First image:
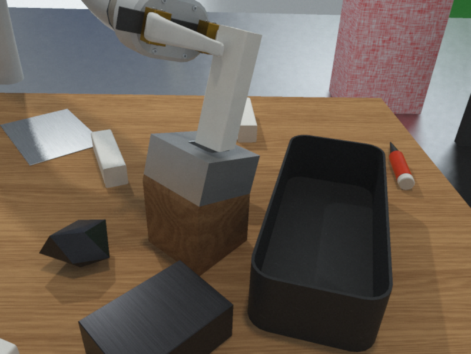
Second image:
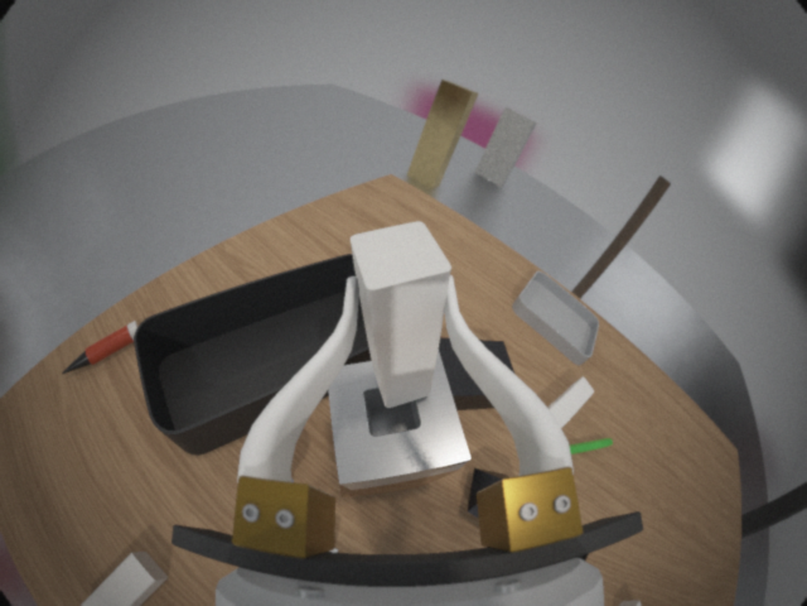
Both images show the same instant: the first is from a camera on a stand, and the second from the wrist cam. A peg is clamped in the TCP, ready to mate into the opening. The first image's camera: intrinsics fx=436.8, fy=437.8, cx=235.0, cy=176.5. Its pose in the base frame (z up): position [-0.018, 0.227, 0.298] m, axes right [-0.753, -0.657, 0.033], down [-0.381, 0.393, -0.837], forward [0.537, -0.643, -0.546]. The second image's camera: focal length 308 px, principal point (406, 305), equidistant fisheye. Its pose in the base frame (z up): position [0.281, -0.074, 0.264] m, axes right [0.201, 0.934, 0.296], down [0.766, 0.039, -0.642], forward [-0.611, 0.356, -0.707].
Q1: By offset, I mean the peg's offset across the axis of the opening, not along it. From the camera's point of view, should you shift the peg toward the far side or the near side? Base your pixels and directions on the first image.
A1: The far side

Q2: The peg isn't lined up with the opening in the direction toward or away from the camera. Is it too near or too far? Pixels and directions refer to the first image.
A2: Too near

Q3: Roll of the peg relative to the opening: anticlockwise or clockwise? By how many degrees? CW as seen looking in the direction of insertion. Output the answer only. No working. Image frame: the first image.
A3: anticlockwise, 7 degrees

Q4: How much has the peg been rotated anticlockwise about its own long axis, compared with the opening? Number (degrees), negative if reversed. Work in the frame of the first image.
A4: 7

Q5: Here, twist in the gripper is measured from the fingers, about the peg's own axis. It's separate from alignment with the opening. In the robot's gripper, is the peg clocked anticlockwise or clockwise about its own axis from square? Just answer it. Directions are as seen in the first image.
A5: anticlockwise

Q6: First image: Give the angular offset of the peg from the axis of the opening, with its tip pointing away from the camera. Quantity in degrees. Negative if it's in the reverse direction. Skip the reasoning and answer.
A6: 0

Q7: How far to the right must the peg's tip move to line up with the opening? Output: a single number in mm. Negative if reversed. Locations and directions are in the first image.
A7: -4.9

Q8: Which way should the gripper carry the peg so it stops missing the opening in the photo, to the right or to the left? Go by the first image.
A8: It should carry it to the left.

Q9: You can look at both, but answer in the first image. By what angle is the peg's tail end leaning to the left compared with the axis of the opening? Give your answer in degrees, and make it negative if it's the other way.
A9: 0

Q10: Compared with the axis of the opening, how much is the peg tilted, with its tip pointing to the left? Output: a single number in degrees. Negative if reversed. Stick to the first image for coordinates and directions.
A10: 0
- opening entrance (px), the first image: (209, 145)
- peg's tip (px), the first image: (215, 145)
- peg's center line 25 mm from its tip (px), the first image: (221, 117)
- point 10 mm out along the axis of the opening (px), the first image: (211, 135)
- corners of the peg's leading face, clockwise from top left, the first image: (193, 141), (211, 138), (235, 148), (219, 152)
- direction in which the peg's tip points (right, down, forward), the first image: [-0.23, 0.92, 0.33]
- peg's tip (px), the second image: (401, 381)
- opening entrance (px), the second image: (391, 408)
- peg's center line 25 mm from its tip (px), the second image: (400, 360)
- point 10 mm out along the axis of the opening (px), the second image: (390, 402)
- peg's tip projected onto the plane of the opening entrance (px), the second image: (401, 385)
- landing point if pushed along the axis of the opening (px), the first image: (213, 151)

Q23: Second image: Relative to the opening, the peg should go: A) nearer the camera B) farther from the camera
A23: A

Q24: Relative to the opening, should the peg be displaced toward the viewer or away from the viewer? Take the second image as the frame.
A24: Toward the viewer
